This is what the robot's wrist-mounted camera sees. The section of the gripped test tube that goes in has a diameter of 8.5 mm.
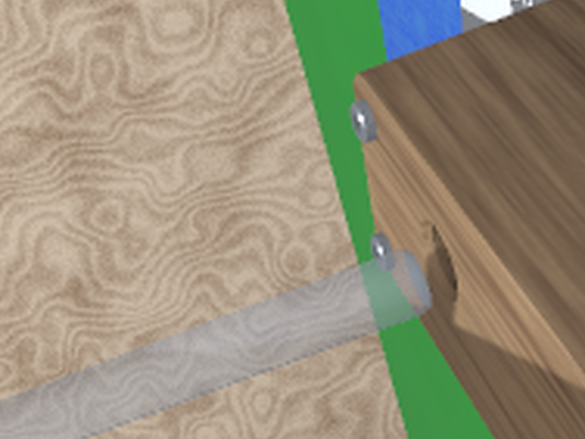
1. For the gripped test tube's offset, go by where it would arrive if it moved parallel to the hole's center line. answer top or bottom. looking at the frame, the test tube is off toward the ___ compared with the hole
bottom
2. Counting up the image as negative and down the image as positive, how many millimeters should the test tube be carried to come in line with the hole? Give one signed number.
-1.3 mm
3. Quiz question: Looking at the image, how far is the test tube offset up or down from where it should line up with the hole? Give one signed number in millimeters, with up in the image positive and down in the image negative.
-1.3 mm
